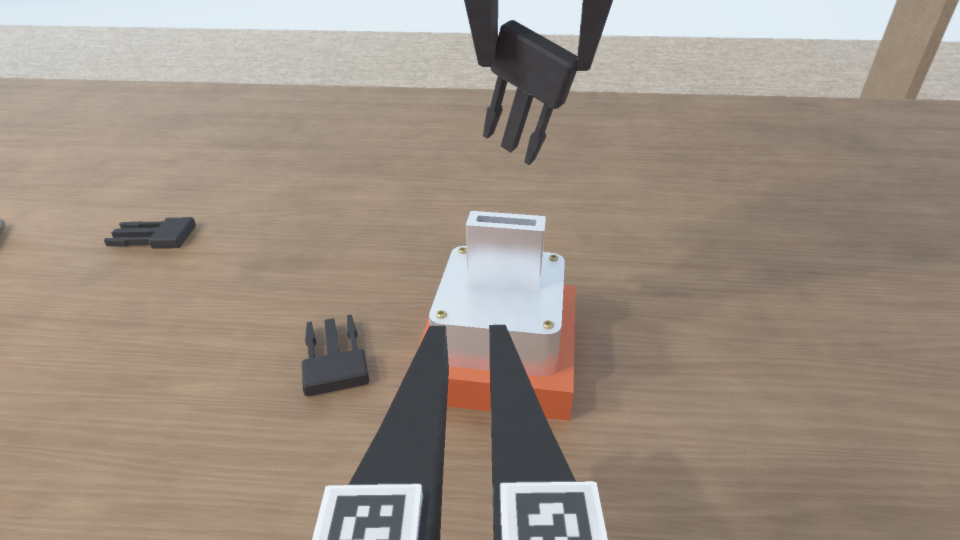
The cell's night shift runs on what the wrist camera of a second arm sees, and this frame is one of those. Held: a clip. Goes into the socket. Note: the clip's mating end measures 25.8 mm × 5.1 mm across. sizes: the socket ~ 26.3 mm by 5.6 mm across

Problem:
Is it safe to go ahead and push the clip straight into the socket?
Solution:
No. Tilt the clip's top 12° to the left and 19° further from the camera, pivoting on its tip. Twist it 25° anticlockwise, as seen from its top. Then guide it straight in.
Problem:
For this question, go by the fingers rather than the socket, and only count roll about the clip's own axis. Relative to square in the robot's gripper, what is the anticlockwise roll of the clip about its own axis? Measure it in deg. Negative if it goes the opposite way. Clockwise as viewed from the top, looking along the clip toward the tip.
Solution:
-27
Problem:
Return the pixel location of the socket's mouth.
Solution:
(506, 220)
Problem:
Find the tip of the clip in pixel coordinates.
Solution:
(508, 147)
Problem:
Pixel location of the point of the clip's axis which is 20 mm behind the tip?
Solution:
(520, 107)
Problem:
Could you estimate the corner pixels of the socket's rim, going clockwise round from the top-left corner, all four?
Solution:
(477, 215), (536, 219), (535, 226), (475, 221)
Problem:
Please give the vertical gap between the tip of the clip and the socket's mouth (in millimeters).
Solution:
33.8 mm
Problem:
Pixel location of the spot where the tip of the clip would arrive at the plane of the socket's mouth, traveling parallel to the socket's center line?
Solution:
(506, 220)
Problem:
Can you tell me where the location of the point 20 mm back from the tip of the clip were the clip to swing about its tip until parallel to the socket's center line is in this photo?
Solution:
(510, 98)
